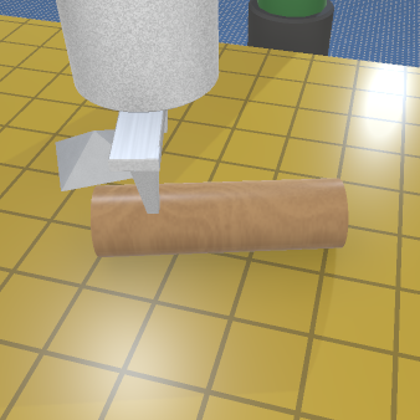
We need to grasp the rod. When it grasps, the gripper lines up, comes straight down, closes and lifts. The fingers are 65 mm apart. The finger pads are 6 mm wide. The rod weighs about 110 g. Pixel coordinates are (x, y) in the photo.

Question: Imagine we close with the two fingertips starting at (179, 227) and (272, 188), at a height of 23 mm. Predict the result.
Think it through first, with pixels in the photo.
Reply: Way in: a finger hits the rod at (175, 203).
Answer: A finger hits the rod on the way in.
